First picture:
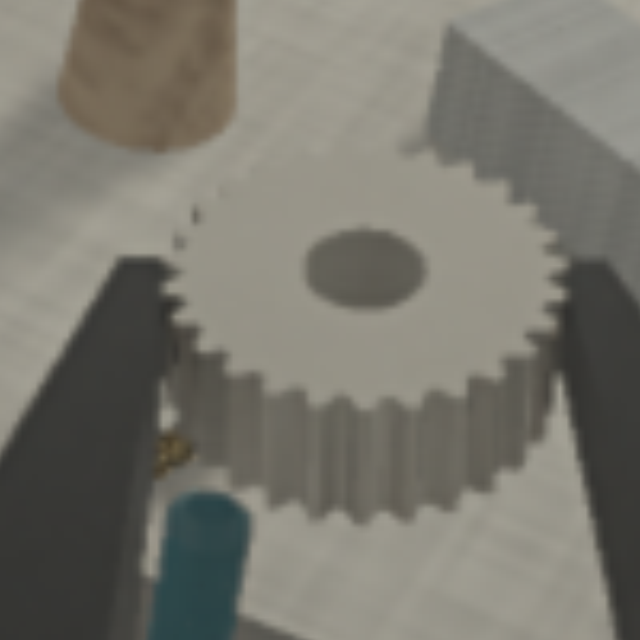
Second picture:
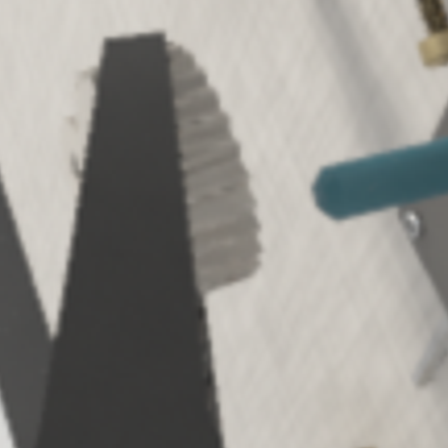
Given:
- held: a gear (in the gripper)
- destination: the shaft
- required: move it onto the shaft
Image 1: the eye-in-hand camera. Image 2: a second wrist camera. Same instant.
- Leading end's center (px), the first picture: (361, 384)
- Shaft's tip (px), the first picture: (211, 507)
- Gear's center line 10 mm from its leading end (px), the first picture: (364, 274)
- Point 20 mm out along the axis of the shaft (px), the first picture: (246, 299)
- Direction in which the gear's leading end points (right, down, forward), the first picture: [0.00, 0.81, 0.59]
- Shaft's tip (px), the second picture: (318, 196)
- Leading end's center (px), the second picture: (208, 158)
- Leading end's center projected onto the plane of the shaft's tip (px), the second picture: (322, 132)
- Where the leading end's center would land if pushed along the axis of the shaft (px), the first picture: (332, 520)

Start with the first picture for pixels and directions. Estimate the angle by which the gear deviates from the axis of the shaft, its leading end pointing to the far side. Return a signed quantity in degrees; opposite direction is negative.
1.5

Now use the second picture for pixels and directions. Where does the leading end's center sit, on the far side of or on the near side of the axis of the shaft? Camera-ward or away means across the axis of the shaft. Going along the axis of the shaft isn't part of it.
Near side

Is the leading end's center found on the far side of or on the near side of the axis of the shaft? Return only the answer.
Near side
